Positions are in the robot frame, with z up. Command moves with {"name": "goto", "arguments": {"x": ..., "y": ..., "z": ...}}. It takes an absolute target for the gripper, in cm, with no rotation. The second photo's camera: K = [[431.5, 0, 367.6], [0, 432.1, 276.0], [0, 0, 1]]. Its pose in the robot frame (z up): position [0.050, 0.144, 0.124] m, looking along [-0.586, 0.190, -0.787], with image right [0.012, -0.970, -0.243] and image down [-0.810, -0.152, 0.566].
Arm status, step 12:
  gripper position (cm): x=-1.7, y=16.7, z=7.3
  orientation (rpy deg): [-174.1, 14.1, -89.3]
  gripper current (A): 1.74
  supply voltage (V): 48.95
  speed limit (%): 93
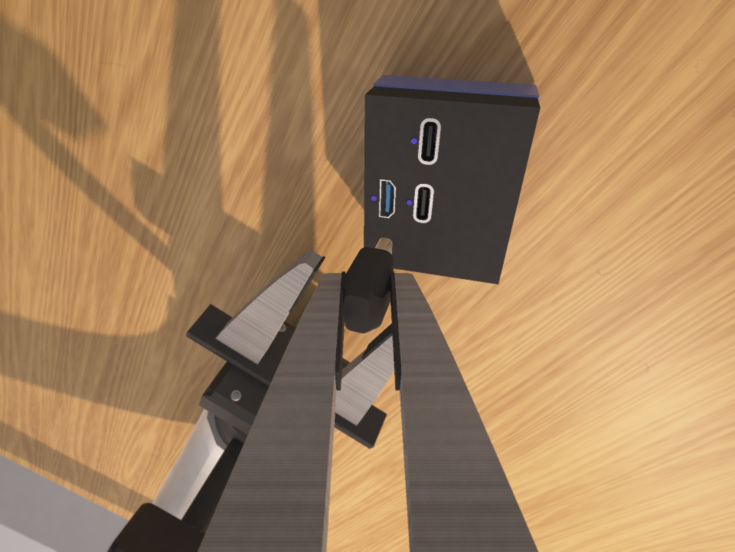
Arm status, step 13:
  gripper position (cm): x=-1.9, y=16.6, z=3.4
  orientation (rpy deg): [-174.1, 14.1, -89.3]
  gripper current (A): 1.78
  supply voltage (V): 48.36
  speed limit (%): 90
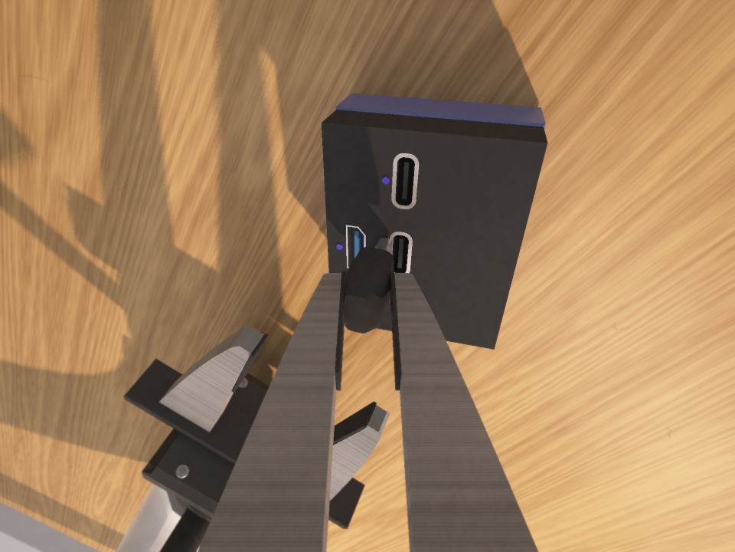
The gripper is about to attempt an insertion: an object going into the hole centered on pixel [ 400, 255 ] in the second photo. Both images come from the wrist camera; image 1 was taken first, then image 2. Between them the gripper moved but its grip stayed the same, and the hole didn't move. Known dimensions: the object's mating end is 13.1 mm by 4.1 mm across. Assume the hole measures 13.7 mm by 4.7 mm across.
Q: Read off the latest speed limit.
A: 90%
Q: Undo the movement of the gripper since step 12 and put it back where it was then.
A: {"name": "goto", "arguments": {"x": -1.7, "y": 16.7, "z": 7.3}}
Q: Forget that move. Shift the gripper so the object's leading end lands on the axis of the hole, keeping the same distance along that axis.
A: {"name": "goto", "arguments": {"x": -1.9, "y": 16.2, "z": 3.4}}
